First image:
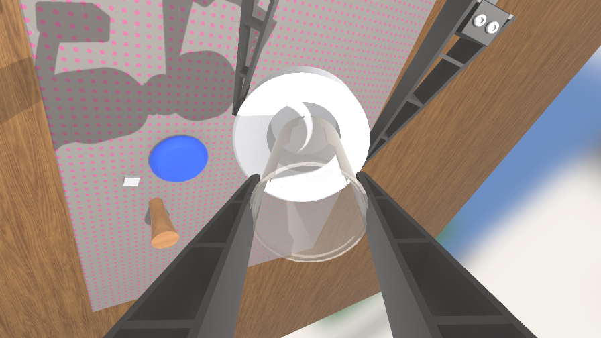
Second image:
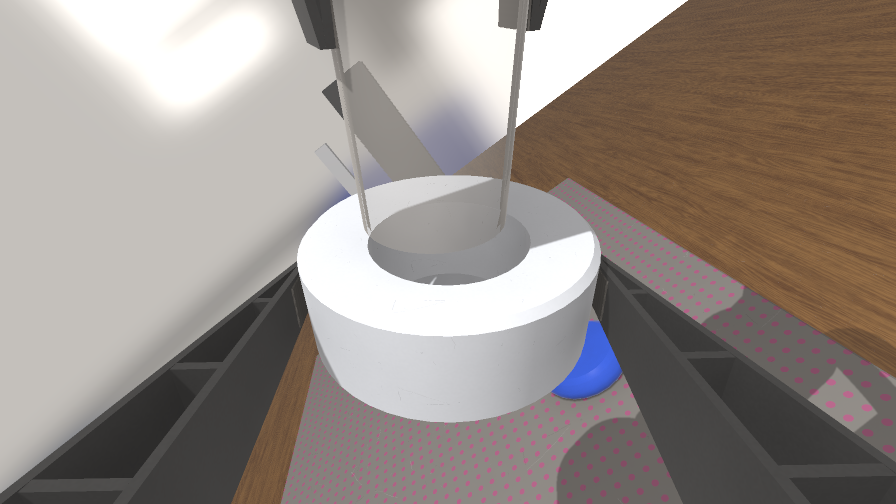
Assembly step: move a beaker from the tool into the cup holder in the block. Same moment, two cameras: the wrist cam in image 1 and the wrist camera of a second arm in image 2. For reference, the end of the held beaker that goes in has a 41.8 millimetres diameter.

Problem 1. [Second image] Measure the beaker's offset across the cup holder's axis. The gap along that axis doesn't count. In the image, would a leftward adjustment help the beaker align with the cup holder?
No
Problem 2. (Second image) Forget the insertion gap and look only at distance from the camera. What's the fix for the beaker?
Move it toward the camera.
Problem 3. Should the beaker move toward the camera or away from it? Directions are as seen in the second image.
toward
